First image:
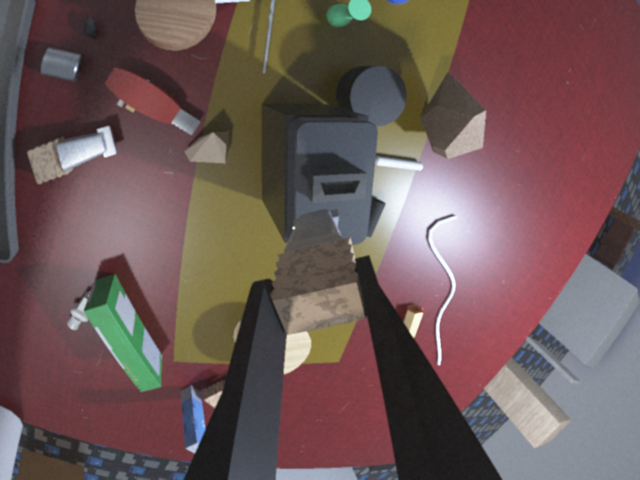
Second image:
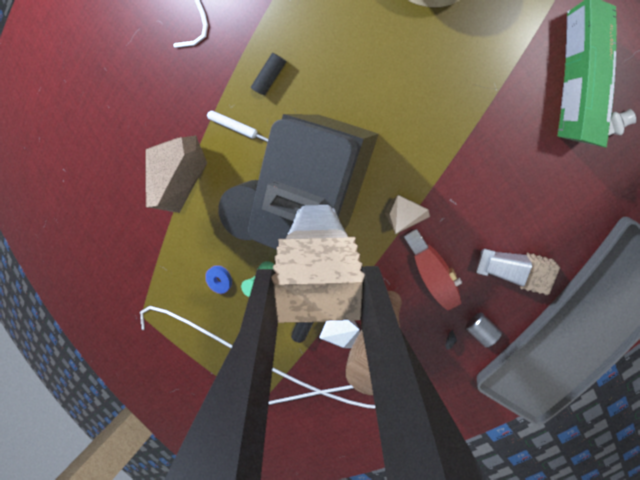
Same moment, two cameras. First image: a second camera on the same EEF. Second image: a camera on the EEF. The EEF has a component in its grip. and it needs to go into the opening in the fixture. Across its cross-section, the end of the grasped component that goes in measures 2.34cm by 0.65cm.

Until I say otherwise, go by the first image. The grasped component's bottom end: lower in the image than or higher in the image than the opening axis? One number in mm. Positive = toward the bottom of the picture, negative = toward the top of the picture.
8.1
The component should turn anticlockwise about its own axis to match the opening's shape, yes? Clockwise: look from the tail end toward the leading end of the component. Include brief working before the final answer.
Across its leading end, its midline runs from (297, 224) to (337, 214)
Matched to the opening, that would run from (296, 219) to (337, 220)
So it's rolled about 17° anticlockwise
Final answer: no
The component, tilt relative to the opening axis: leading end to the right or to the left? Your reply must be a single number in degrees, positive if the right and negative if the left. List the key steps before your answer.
Leading end at (317, 219)
50 mm back along its center line: (318, 269)
If it were straight, that would be at (357, 268)
The difference has a component of 36.8 px to the left
At about 2.38 px/mm, that's 36.8 / 2.38 = 15.5 mm
Its tail end leans asin(15.5 / 50) = 18° that way, so its leading end points to the right
Final answer: 18
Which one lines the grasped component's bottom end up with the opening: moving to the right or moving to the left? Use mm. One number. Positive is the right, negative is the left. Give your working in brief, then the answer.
Leading end at (317, 219), opening at (340, 187)
Gap along the axis ≈ 21.4 mm
Pushed straight in, it lands at (305, 205)
Its miss has a component of 35.5 px to the left
Scale that way ≈ 1.63 px/mm
Offset = 35.5 / 1.63 = 21.8 mm
Final answer: 21.8
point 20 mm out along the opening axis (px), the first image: (354, 199)
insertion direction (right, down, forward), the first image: [-0.32, -0.44, 0.84]
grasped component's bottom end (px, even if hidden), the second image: (316, 214)
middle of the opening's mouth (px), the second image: (289, 206)
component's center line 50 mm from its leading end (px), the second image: (317, 262)
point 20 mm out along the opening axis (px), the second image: (276, 215)
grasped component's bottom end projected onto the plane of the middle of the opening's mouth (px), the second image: (326, 204)
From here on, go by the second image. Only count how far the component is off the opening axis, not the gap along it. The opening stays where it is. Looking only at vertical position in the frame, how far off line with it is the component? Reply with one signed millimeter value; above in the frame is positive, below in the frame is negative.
+2.6 mm
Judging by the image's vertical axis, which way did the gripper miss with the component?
Up
